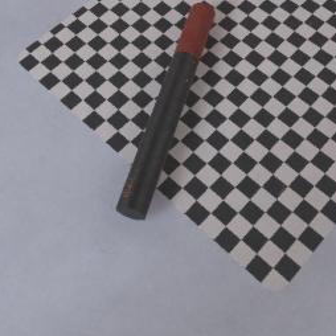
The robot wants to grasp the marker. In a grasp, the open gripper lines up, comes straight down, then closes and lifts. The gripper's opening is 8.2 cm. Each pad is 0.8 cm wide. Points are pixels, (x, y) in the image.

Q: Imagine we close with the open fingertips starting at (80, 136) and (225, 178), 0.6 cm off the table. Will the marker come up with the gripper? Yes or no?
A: Yes
